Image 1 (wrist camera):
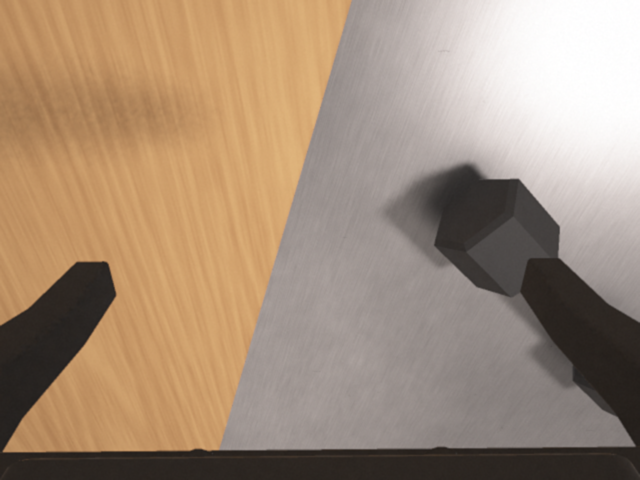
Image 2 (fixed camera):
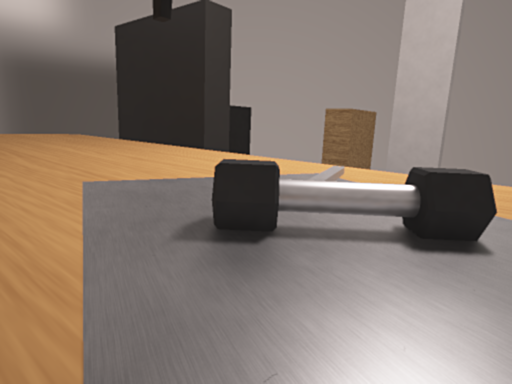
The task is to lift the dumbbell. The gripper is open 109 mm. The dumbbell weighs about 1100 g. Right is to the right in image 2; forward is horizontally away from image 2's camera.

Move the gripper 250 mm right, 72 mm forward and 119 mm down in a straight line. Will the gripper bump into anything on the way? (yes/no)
yes
